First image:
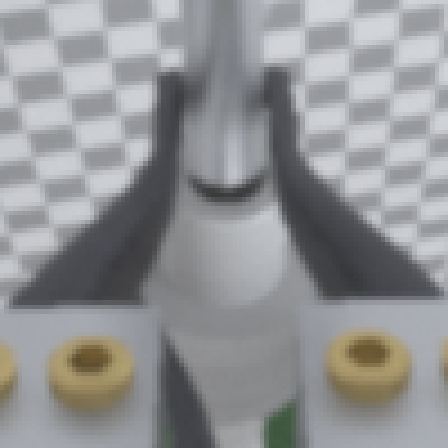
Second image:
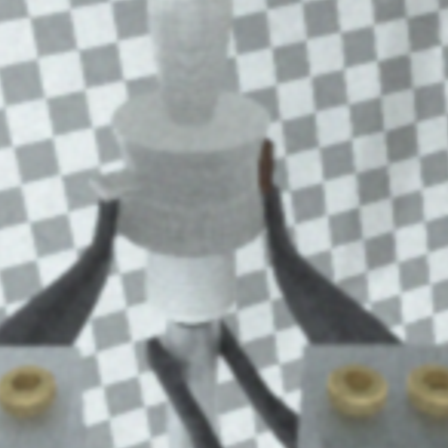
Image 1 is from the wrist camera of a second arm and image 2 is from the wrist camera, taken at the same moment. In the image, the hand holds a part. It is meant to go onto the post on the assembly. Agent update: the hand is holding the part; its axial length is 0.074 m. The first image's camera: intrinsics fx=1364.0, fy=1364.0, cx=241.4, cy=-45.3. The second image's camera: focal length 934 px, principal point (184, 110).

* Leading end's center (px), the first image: (227, 172)
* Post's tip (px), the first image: (225, 157)
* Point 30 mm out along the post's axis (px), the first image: (228, 330)
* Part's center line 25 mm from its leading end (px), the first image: (222, 307)
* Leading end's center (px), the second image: (190, 297)
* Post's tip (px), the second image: (192, 309)
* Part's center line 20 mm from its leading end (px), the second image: (190, 191)
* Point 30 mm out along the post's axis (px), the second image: (191, 155)
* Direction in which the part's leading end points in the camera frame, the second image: [0.00, 0.92, 0.40]
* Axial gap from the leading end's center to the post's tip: 2.6 mm
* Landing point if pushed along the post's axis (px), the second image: (191, 309)
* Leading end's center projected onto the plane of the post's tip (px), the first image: (226, 156)

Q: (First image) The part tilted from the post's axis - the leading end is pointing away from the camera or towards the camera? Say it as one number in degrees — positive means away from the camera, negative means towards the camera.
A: -4

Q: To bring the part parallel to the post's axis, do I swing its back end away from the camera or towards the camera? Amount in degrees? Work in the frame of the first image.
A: 4° towards

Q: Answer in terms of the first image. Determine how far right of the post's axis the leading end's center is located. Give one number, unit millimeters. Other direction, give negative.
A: 0.1

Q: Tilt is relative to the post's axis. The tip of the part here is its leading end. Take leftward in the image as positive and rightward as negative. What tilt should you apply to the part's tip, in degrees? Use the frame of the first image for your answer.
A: 2°
